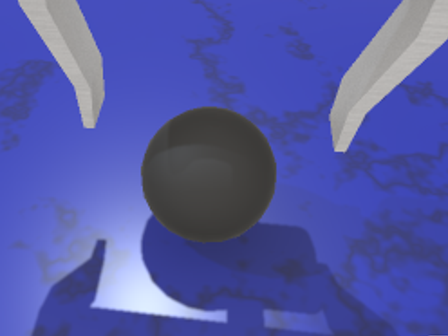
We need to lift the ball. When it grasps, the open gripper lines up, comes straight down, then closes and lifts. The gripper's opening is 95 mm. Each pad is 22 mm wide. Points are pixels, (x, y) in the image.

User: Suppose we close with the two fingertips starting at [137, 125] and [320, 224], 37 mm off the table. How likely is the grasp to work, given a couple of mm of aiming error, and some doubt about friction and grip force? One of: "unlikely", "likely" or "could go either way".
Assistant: likely
